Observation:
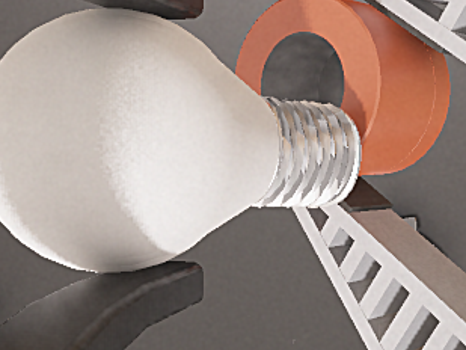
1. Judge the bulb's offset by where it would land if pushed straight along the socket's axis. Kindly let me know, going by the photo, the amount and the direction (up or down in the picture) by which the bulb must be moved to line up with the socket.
Up, 12 mm
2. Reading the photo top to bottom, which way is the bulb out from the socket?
Toward the bottom
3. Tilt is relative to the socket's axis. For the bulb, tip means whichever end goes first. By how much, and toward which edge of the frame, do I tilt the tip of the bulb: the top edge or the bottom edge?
4° toward the top edge
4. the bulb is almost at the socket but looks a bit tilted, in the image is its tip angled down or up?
its tip is angled down.
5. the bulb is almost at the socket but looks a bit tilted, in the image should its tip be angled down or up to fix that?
its tip should be angled up.
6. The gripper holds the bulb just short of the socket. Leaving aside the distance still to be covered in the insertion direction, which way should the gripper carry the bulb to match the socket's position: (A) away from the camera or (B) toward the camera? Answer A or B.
A
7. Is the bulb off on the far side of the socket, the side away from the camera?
No
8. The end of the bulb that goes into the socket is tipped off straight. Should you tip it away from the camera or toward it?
away
